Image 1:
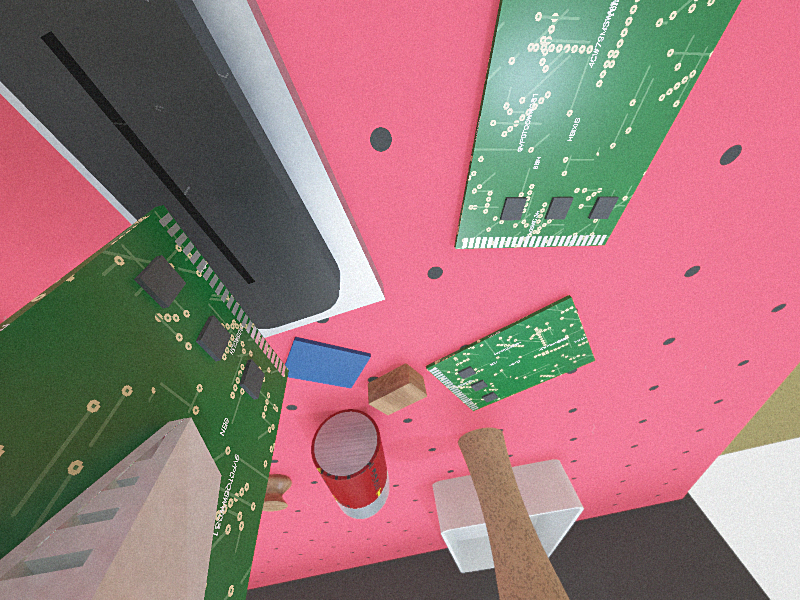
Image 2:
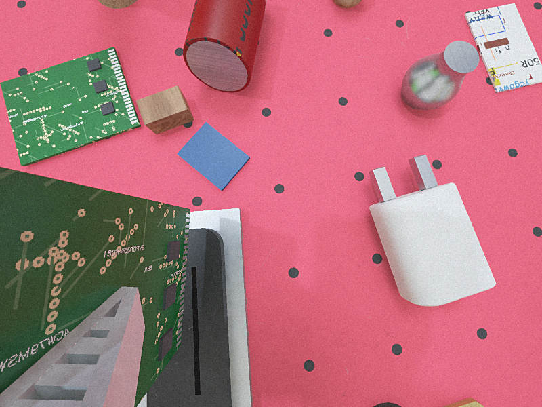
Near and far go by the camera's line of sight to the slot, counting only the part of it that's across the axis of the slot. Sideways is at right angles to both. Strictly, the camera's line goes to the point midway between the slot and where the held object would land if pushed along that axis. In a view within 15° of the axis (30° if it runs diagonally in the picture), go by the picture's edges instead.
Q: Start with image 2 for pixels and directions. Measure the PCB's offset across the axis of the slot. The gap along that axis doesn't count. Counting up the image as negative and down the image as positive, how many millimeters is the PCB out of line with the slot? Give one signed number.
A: -24.9 mm

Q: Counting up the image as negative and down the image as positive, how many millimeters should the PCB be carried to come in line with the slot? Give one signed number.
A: +24.9 mm

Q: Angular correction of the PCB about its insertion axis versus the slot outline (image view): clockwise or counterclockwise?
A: counterclockwise

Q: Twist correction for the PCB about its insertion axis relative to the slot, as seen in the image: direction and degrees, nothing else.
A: counterclockwise 5.9°

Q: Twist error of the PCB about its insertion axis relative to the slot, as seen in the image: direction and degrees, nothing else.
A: clockwise 5.9°

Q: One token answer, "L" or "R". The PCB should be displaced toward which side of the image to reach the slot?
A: R

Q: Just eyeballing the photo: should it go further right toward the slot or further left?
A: It should go further right.
